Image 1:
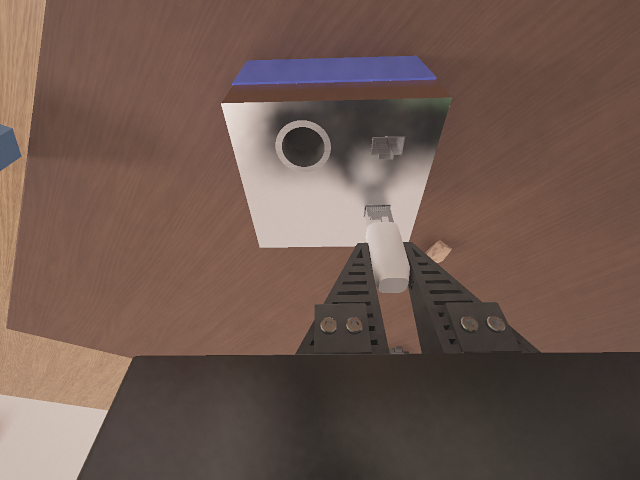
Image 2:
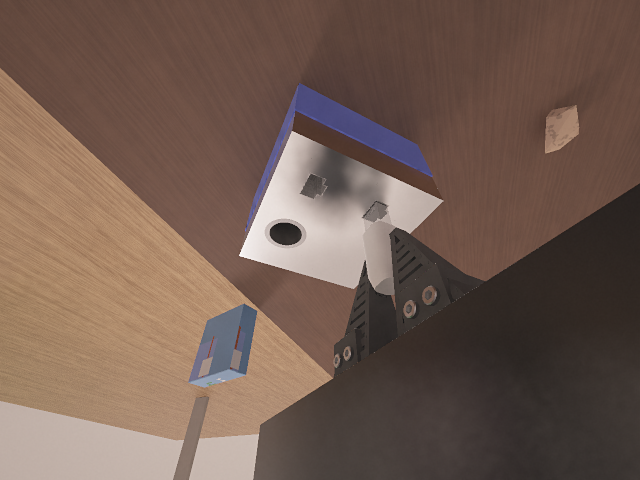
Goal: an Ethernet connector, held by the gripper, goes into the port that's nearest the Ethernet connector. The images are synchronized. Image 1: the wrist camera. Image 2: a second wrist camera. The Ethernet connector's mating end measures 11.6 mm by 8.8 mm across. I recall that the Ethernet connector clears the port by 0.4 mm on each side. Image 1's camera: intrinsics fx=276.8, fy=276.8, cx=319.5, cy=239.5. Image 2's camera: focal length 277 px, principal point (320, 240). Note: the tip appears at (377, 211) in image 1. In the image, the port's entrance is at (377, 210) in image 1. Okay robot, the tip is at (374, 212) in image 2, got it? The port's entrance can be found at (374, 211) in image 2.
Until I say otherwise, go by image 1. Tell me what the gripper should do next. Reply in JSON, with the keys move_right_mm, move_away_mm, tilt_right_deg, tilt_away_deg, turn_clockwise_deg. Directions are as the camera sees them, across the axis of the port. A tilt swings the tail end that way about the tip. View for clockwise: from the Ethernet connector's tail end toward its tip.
{"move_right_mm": 0.0, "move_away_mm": 0.0, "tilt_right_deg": 0, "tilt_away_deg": 0, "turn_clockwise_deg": 0}
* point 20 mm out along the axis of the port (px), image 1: (383, 239)
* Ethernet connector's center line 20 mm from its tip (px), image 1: (383, 239)
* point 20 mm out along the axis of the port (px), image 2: (380, 240)
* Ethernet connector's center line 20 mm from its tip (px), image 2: (380, 240)
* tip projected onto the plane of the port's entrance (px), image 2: (374, 211)
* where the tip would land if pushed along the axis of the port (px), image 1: (377, 210)
